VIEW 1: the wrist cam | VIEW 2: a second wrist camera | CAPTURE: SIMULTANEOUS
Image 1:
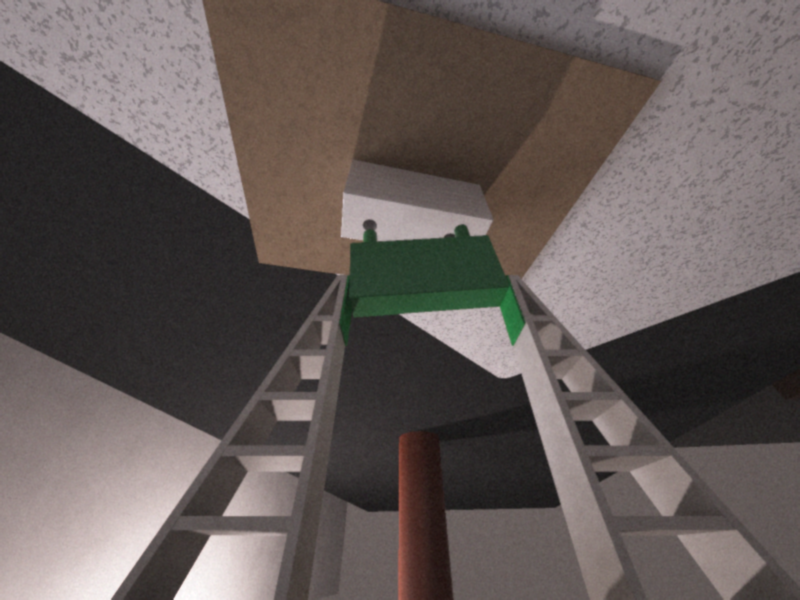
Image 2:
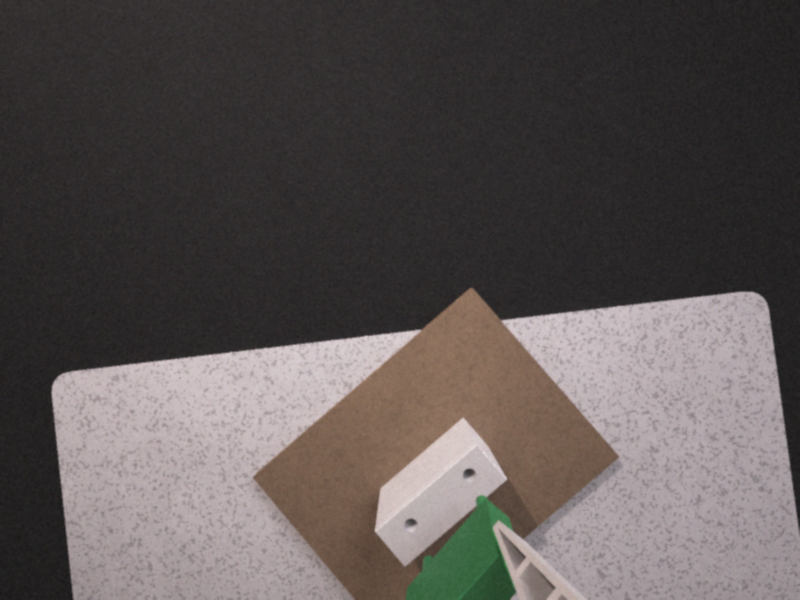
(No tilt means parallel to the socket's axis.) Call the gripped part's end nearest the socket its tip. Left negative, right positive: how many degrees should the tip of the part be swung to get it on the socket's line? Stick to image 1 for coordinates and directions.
4.8°
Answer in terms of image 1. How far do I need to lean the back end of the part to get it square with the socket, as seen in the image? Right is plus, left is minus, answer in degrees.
-4.8°
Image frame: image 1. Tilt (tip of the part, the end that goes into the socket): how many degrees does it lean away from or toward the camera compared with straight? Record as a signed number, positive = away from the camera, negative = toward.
-5.2°
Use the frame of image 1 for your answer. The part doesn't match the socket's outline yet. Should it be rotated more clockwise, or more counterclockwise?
It should be rotated more clockwise.
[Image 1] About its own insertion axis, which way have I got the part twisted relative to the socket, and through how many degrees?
Counterclockwise, through 11.2 degrees.
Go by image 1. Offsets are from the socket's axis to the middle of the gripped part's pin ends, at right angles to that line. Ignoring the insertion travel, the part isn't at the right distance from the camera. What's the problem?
It's too close to the camera.
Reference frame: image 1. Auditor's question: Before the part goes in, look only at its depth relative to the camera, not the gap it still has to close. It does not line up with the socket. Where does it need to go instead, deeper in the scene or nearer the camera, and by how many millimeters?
Deeper in the scene, 8.3 mm
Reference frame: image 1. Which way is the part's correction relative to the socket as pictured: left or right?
Left
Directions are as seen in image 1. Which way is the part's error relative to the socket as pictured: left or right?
Right
